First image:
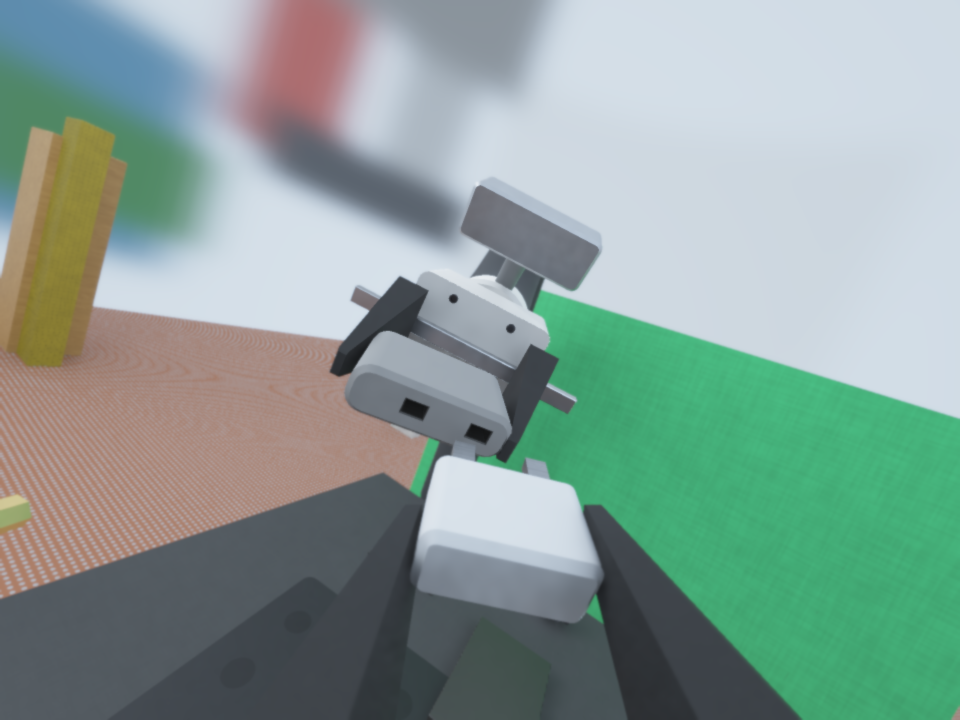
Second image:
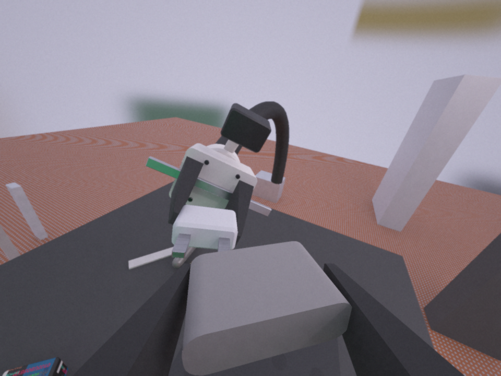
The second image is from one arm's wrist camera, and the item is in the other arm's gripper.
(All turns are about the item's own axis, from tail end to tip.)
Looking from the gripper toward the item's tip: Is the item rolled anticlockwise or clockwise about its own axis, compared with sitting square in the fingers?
clockwise
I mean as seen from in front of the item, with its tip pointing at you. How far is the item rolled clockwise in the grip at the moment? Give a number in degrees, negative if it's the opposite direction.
-16
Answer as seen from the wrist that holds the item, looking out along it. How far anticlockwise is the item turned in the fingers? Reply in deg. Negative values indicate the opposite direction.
-16
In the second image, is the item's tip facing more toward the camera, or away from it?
toward
